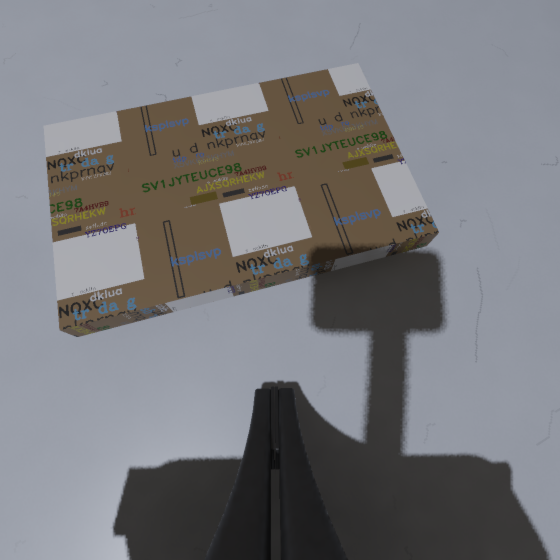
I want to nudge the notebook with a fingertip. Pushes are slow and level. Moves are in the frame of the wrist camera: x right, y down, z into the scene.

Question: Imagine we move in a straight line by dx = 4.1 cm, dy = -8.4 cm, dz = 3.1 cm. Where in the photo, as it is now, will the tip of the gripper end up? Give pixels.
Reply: (364, 190)

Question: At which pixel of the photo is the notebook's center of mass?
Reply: (233, 185)

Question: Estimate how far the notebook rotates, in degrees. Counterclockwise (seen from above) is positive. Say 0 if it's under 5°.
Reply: 21

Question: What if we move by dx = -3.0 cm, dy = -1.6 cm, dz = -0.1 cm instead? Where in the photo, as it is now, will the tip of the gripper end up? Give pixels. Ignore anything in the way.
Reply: (194, 353)

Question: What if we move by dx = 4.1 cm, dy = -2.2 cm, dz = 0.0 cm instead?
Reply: (386, 336)
